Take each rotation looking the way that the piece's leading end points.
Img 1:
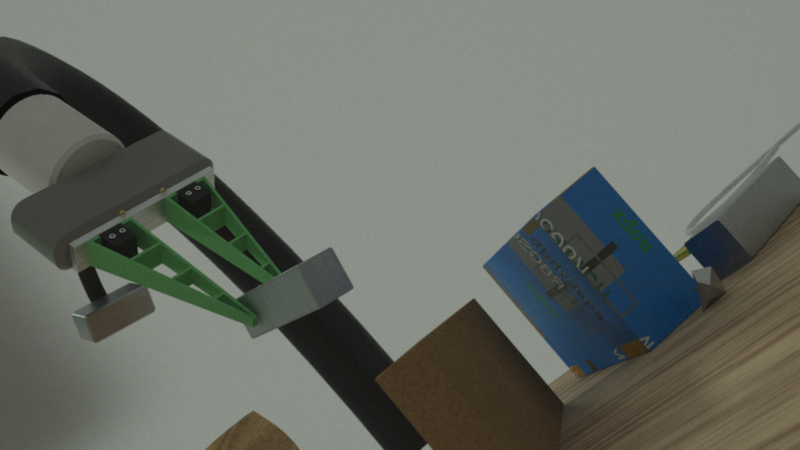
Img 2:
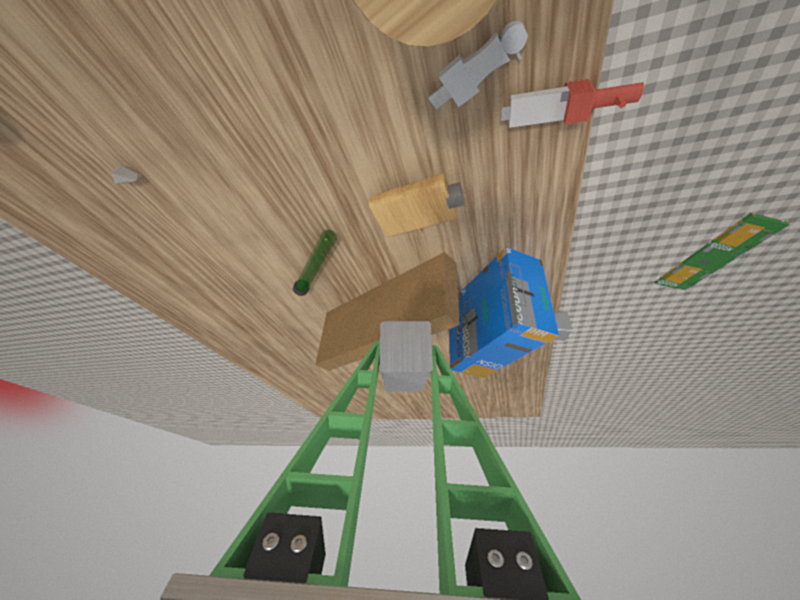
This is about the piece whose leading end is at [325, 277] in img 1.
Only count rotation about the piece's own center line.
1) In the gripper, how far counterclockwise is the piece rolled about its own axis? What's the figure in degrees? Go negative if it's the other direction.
4
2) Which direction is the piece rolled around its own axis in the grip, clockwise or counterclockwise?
counterclockwise
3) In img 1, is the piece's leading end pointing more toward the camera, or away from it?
toward
